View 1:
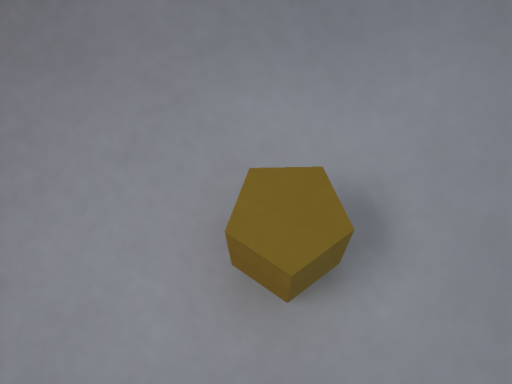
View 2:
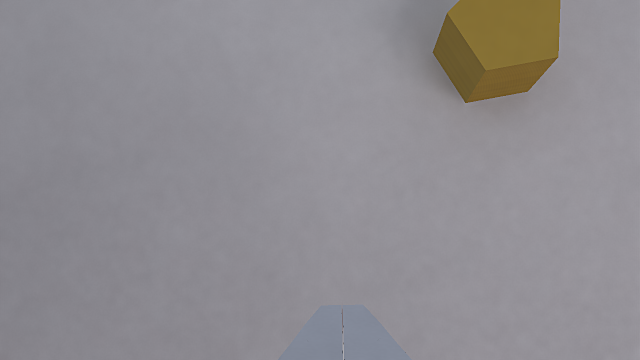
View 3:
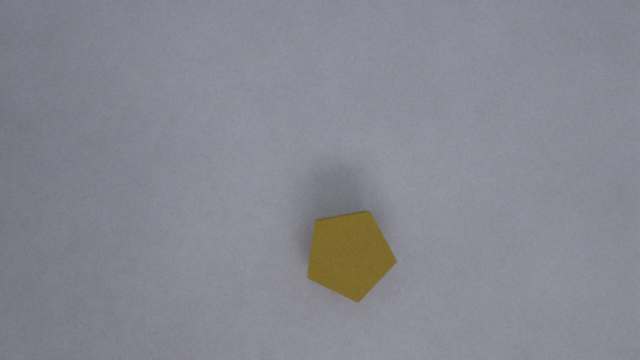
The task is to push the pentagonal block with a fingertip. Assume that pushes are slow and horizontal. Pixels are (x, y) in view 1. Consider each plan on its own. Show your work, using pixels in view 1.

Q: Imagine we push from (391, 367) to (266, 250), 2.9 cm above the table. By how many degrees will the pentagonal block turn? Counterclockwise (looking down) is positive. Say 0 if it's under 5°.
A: Center of mass: (286, 231)
Looking along the push, its line passes 1.5 cm left of the center of mass.
Pushing on the left turns it clockwise.
Answer: -36

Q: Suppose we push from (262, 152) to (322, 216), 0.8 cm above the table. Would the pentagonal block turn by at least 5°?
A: Center of mass: (286, 231)
Looking along the push, its line passes 2.0 cm left of the center of mass.
Pushing on the left turns it clockwise.
Answer: Yes
